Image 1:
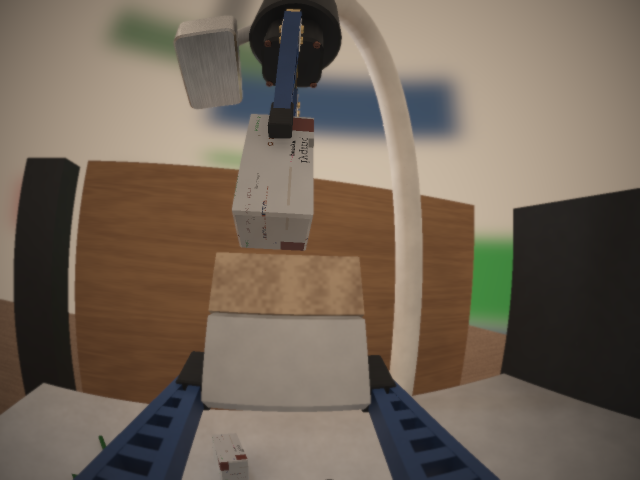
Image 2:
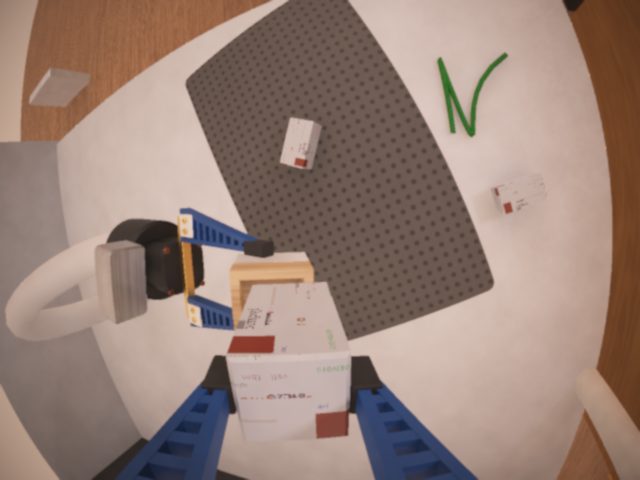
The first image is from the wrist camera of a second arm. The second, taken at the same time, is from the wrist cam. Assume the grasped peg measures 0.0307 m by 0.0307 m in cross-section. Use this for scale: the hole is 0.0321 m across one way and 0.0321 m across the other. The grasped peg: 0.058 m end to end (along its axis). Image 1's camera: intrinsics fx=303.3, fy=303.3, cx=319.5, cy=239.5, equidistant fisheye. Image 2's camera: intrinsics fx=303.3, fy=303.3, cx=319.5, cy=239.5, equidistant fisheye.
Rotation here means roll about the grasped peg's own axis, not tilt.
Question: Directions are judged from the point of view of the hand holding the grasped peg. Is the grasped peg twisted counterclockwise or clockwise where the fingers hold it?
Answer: counterclockwise
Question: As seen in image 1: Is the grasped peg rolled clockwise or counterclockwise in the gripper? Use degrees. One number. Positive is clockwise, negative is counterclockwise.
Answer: 3.1
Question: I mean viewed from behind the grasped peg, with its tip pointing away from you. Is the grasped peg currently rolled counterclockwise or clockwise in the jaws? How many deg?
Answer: counterclockwise, 3.1°
